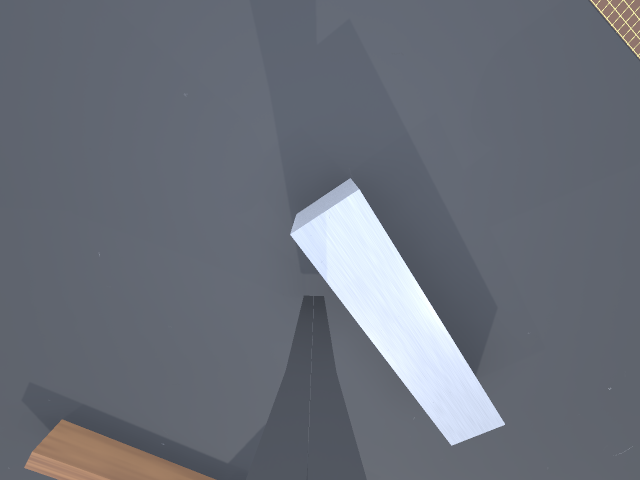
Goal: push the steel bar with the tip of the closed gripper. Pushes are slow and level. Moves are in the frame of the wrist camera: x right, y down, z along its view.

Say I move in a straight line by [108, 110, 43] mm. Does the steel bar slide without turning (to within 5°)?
Yes.
